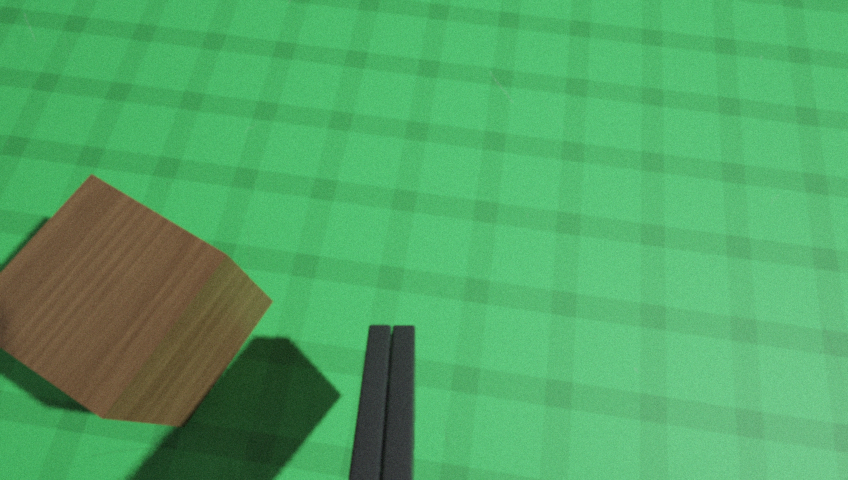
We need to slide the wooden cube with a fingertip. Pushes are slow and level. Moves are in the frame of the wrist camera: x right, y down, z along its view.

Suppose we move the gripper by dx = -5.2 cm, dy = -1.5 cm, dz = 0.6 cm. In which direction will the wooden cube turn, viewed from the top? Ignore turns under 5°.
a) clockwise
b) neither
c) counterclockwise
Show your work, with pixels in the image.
The push goes from [393, 363] to [155, 288].
In the image, it goes mostly left.
The center of mass is at [141, 308]. Projected to the push's height, it's at [118, 296].
The push's line passes above the center of mass.
Pushing left, above the center of mass, turns it counterclockwise.
Answer: c
